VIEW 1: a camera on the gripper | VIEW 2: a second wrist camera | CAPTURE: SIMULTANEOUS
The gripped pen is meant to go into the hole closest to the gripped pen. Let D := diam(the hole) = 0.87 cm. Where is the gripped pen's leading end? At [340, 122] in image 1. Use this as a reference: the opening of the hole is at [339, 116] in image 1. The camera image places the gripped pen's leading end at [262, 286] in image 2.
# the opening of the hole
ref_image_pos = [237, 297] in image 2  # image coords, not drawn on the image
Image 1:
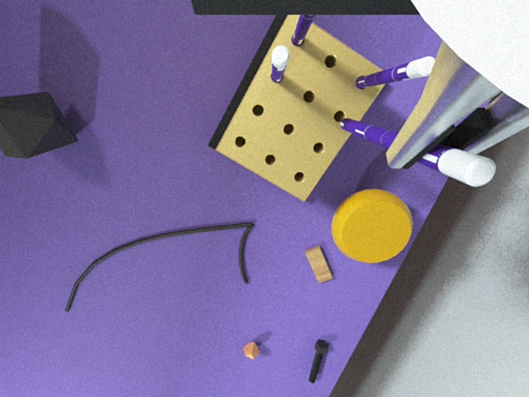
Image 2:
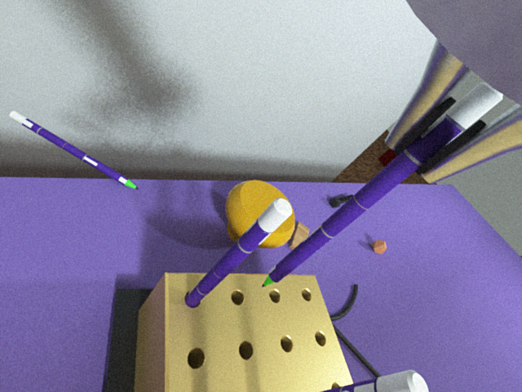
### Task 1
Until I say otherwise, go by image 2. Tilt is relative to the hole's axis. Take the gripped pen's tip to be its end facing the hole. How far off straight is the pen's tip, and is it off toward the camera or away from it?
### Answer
2°, toward the camera

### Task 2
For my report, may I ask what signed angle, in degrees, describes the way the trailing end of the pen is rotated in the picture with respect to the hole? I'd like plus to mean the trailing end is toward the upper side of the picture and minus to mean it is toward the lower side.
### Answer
+2°
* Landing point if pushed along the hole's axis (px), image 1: [334, 120]

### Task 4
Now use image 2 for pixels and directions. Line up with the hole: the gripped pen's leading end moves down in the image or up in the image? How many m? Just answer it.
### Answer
0.004 m up

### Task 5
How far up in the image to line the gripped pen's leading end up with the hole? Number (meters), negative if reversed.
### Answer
0.004
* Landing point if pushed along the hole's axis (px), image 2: [244, 300]
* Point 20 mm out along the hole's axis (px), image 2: [254, 284]
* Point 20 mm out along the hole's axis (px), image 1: [346, 117]
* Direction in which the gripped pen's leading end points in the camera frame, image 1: [0.00, -0.34, 0.94]
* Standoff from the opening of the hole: 0.021 m
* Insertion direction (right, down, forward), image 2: [-0.51, 0.61, 0.60]

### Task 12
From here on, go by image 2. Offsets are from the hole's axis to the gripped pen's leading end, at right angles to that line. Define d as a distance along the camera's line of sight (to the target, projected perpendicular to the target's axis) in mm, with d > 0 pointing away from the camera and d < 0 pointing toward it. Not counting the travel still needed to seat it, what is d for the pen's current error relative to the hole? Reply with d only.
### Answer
3

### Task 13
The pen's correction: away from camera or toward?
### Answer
Toward the camera.
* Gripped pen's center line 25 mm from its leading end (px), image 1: [352, 126]
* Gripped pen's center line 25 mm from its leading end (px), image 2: [287, 264]
